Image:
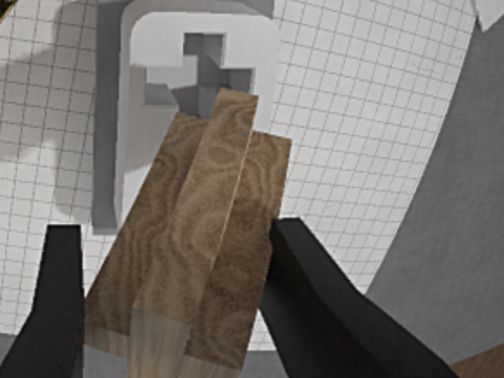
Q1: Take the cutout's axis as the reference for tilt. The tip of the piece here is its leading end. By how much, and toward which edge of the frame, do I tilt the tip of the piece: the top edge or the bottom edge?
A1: 16.1° toward the bottom edge

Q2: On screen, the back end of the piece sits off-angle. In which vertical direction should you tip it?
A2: Up

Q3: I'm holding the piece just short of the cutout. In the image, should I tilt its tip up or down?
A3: Down

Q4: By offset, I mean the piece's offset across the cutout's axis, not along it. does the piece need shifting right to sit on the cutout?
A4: no

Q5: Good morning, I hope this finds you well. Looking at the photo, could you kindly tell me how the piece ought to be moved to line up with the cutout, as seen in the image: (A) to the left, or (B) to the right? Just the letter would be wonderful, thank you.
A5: A

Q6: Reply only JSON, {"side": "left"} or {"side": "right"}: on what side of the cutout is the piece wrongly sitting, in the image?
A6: {"side": "right"}

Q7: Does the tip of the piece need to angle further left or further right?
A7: Further left

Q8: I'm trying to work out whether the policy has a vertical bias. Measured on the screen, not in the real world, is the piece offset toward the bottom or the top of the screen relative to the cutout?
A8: Bottom
